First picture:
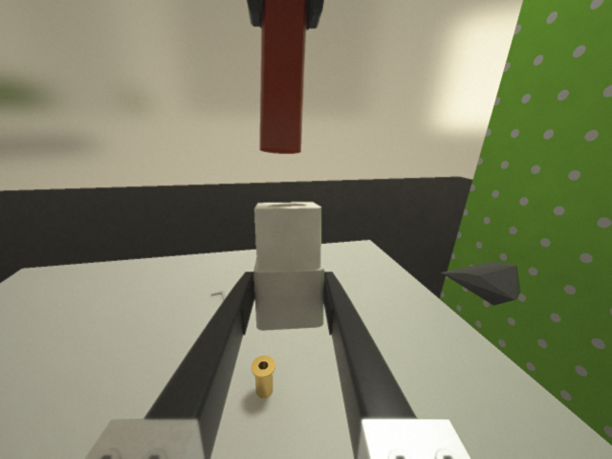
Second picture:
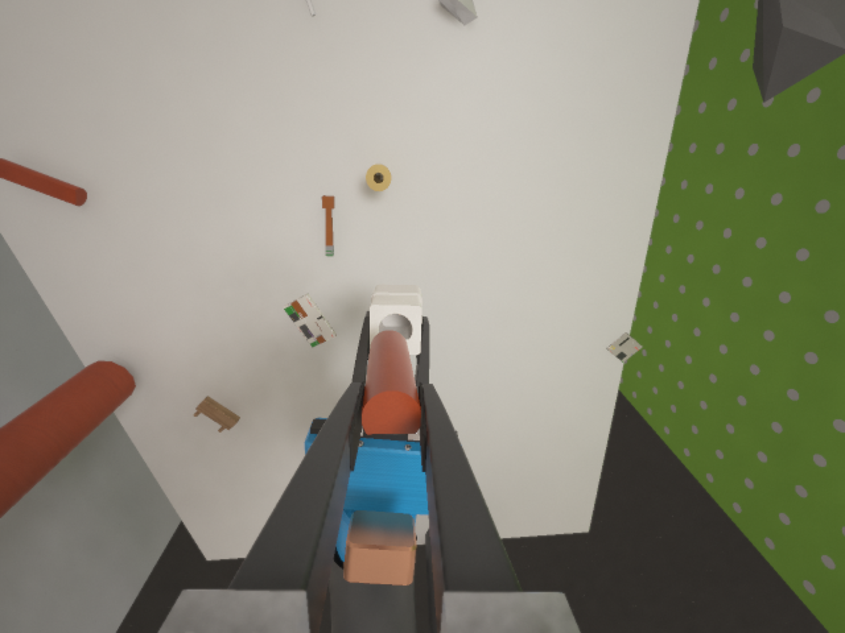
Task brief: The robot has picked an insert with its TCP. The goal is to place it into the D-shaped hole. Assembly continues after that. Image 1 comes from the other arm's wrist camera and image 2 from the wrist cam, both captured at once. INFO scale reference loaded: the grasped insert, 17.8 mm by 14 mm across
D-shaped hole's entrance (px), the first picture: (286, 205)
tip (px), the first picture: (280, 150)
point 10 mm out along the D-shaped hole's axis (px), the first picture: (286, 182)
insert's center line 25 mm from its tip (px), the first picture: (282, 87)
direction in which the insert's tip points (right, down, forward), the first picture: [-0.04, 0.98, 0.17]
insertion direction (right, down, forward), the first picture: [0.01, 0.98, 0.21]
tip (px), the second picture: (389, 348)
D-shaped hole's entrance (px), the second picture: (395, 330)
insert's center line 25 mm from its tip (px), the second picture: (389, 367)
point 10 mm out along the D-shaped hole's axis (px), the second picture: (395, 336)
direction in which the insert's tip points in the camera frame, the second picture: [-0.06, -0.25, 0.97]
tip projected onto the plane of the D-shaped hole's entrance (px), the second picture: (390, 333)
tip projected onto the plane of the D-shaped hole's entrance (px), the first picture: (281, 205)
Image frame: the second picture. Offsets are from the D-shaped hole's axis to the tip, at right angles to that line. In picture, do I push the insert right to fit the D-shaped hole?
Yes
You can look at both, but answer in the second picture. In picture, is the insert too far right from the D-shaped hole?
No
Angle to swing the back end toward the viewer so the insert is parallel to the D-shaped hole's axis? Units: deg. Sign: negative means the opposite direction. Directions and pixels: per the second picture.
-2
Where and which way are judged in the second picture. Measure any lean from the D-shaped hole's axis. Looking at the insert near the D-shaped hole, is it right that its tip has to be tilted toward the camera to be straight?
Yes
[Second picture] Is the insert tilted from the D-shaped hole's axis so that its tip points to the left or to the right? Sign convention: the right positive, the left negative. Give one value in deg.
-3
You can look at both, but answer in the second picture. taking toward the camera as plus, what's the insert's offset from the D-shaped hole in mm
-1.8 mm
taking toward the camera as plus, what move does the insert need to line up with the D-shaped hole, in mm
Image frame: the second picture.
+1.8 mm
